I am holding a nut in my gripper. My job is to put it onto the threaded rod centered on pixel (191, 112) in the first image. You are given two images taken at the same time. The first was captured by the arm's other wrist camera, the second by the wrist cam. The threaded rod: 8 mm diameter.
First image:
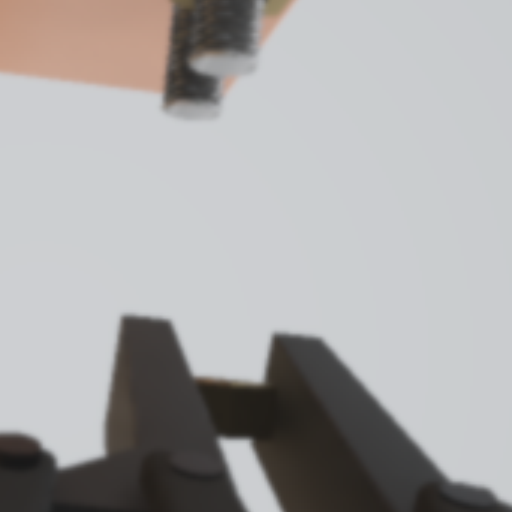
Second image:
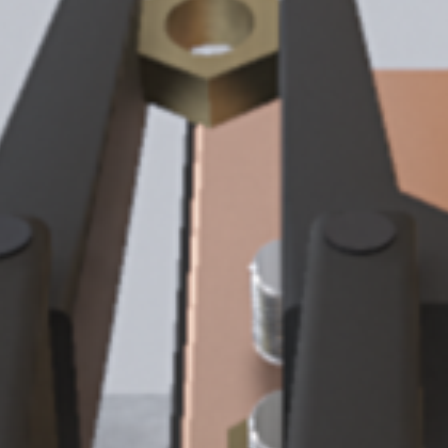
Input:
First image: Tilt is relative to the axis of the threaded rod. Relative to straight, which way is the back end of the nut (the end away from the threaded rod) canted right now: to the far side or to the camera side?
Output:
Far side
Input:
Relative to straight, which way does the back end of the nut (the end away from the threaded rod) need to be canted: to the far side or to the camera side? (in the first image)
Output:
Camera side
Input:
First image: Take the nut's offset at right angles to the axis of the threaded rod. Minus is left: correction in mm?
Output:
-7 mm
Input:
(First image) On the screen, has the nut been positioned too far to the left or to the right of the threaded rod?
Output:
It has been positioned too far to the right.
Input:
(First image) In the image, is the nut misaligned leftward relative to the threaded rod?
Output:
No
